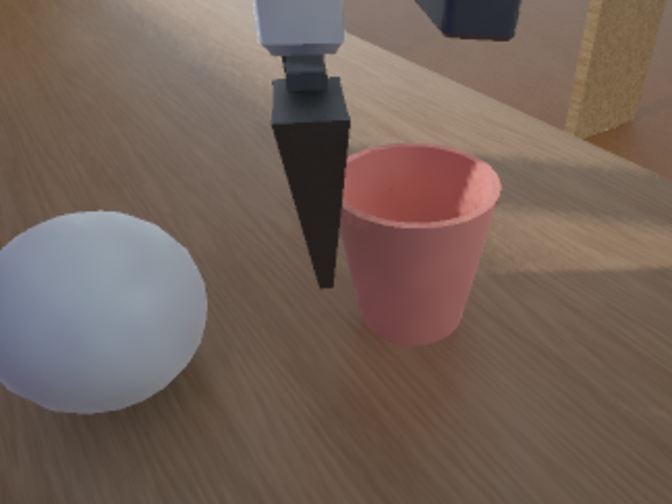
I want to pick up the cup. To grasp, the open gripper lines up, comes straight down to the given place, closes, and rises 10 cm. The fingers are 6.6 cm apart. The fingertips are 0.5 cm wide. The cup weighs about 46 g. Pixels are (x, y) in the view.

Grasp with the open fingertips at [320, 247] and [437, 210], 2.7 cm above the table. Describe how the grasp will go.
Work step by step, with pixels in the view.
Way in: clear.
The fingers overlap it by 4.4 cm from their tips.
They meet a corner or a slope.
That's too steep for friction to hold.
Answer: It slips out as the fingers close.
